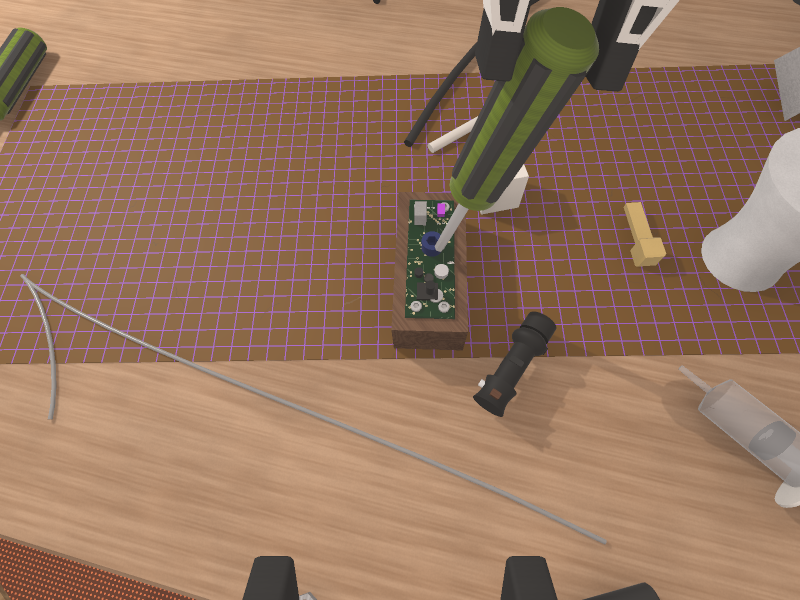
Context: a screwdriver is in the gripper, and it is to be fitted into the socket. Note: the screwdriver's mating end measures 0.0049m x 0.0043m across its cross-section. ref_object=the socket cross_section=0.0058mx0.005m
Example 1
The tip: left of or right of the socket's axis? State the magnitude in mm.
right, 3.7 mm
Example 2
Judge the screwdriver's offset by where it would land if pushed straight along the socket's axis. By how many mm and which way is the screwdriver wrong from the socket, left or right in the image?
3.7 mm right
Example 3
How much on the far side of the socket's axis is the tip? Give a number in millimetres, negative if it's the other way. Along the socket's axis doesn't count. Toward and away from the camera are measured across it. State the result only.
-4.4
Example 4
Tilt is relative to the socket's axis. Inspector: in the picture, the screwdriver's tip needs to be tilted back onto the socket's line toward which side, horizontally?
Right
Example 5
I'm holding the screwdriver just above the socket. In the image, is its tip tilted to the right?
No
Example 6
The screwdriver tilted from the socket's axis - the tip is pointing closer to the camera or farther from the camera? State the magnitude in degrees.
farther, 3°
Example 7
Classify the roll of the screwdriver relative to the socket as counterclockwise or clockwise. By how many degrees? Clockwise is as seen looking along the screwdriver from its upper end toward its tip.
Can't tell exactly from this view: probably between 29° clockwise and 0°. A closer look or another angle would help.
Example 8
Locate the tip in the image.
(439, 247)
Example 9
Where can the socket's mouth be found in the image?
(432, 240)
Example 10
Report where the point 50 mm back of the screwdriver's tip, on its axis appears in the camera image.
(471, 193)
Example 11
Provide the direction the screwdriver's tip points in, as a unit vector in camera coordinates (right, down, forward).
[-0.19, 0.34, 0.92]
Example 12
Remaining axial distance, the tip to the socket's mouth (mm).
0.6 mm
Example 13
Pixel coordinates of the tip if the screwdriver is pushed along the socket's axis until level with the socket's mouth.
(439, 248)
